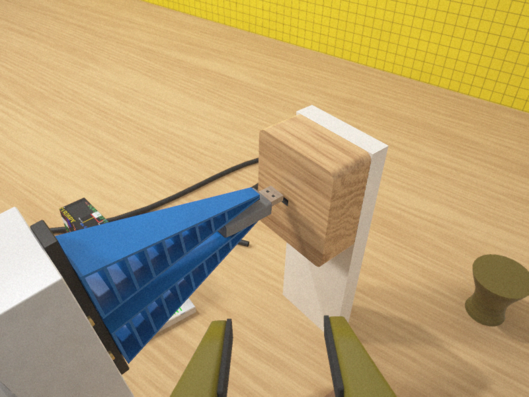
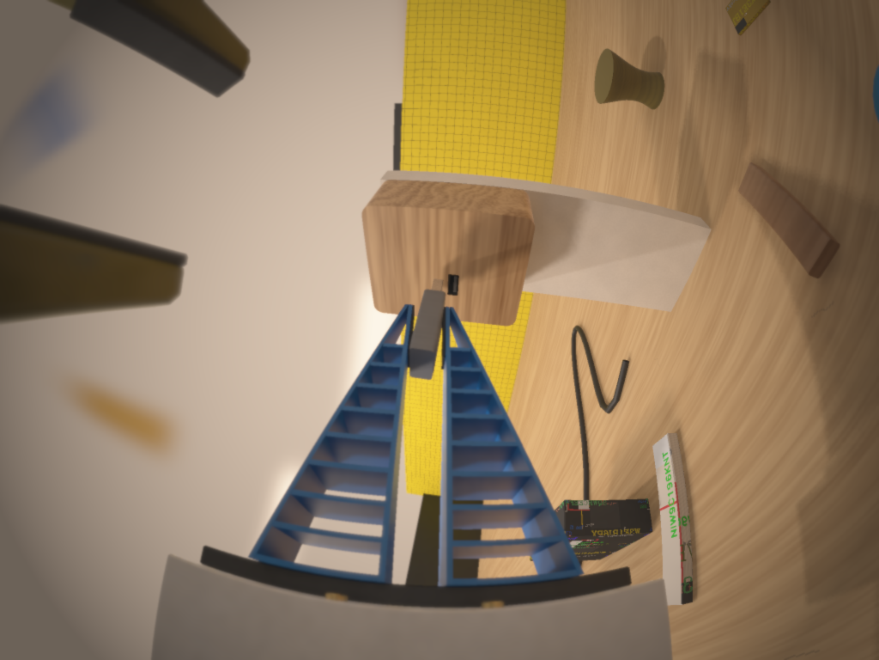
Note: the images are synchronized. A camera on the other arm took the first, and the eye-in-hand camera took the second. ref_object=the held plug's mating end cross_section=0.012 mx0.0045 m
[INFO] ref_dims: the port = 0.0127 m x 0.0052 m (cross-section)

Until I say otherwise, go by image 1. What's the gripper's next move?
Turn the held plug 3° anticlockwise, as seen from its back end. Shift the held plug 4.4 mm toward the bottom of the picture and 5.2 mm away from the viewer. Then push it straight in.
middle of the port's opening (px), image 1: [281, 198]
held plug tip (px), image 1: [277, 192]
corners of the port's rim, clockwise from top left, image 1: [275, 190], [288, 200], [287, 206], [274, 196]
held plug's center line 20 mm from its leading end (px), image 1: [252, 205]
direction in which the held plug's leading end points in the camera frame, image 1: [0.76, -0.40, 0.51]
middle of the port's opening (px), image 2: [453, 285]
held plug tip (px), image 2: [437, 288]
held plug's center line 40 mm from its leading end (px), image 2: [423, 353]
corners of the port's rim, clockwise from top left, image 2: [448, 274], [459, 275], [457, 295], [447, 294]
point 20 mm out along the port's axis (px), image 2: [448, 313]
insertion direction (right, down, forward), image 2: [0.14, -0.70, 0.70]
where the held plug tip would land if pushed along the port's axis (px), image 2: [439, 283]
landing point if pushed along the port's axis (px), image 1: [282, 190]
